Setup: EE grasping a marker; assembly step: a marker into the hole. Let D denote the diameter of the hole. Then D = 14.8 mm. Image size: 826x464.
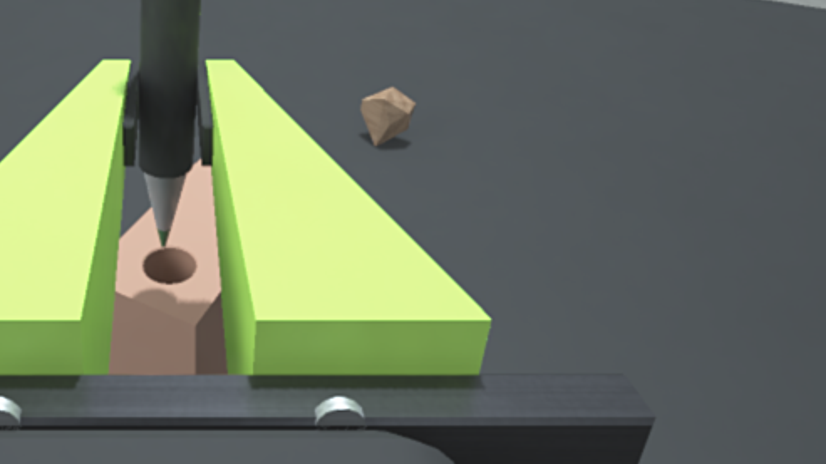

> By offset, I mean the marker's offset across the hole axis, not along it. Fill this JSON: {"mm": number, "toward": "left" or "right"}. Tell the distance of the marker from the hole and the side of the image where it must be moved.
{"mm": 1.6, "toward": "right"}
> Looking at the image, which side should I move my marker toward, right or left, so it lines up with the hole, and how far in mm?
Right, 1.6 mm
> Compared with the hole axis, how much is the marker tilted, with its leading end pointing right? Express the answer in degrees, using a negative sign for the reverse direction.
-2
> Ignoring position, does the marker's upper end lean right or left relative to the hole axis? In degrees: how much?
2° right
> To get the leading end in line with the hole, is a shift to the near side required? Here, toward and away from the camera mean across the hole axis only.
no
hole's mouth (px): (169, 264)
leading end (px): (163, 245)
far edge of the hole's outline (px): (169, 246)
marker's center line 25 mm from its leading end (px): (165, 162)
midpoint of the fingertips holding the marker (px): (168, 78)
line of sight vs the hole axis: 50°
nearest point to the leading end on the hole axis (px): (169, 228)
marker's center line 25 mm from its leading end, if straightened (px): (162, 162)
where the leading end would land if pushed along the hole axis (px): (164, 282)
